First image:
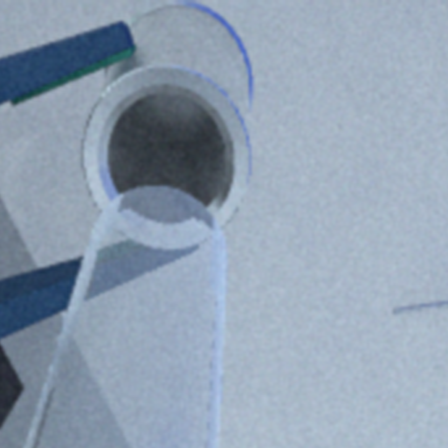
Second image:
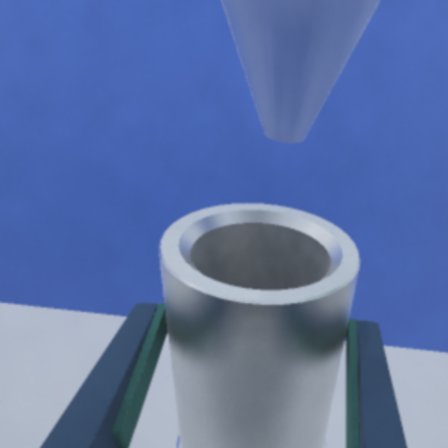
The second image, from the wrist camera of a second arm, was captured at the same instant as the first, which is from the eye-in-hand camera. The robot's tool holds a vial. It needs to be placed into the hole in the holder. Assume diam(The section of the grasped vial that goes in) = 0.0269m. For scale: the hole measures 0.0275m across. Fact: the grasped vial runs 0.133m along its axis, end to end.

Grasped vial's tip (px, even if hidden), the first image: (166, 209)
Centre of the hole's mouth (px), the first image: (166, 164)
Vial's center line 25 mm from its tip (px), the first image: (157, 260)
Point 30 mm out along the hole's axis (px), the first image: (158, 213)
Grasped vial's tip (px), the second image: (284, 135)
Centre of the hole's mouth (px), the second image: (262, 245)
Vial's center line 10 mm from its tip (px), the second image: (290, 67)
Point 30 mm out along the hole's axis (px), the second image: (270, 68)
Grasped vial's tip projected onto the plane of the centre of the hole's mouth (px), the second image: (276, 246)
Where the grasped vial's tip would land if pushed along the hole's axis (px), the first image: (171, 176)
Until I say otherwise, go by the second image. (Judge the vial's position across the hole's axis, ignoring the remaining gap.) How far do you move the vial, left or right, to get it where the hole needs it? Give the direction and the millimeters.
2.8 mm left
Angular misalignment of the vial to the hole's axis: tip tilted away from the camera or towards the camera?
Away
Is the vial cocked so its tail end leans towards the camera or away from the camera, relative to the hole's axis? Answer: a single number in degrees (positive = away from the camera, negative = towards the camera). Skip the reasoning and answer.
-2
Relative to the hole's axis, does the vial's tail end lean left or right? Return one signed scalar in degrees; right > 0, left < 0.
1
